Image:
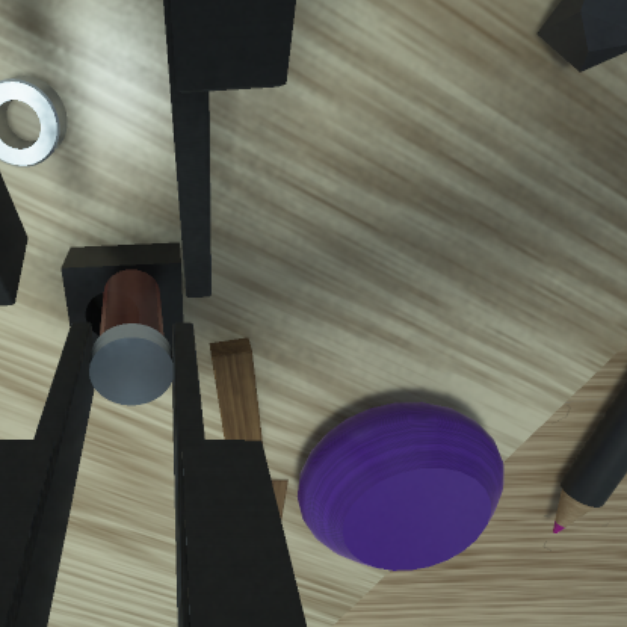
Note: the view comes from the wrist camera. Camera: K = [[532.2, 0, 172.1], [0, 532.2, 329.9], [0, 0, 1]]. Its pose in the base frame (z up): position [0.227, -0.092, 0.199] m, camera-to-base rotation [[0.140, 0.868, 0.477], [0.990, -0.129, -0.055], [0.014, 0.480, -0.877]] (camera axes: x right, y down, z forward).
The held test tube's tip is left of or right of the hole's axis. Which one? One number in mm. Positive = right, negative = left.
5.6
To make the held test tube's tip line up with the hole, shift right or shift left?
left
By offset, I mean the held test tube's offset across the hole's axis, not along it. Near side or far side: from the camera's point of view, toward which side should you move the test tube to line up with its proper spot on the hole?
Far side
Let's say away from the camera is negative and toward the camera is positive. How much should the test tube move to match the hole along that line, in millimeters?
-15.1 mm
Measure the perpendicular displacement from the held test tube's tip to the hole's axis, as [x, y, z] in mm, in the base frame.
[12.5, -10.2, 0.0]
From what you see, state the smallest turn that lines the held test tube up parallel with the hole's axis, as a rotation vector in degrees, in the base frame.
[2, -4, 0]
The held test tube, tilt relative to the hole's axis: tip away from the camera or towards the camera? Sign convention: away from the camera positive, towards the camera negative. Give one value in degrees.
-3
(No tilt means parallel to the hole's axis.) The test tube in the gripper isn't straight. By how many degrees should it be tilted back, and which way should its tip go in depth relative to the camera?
3°, tip away from the camera
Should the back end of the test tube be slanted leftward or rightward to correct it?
It should be slanted leftward.
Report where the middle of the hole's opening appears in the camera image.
[112, 316]
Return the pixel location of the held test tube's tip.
[131, 293]
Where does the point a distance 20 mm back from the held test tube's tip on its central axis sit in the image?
[131, 323]
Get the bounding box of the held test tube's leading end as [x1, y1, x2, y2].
[106, 270, 156, 315]
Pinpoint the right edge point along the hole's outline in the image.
[139, 320]
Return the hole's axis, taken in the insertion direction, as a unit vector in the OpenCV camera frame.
[-0.01, -0.48, 0.88]
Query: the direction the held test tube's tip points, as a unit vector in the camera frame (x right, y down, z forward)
[-0.06, -0.53, 0.84]
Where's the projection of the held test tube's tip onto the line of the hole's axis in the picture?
[110, 328]
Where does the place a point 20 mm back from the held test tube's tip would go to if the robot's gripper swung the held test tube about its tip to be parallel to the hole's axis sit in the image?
[128, 319]
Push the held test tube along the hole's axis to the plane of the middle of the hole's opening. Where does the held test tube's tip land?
[133, 282]
